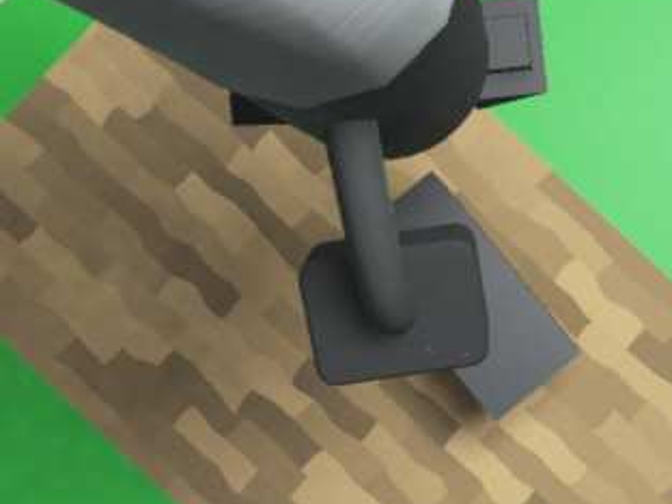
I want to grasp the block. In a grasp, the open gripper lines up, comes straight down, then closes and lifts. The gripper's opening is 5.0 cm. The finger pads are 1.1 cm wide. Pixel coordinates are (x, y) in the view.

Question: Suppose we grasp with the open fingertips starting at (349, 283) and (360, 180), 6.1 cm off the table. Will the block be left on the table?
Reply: Yes
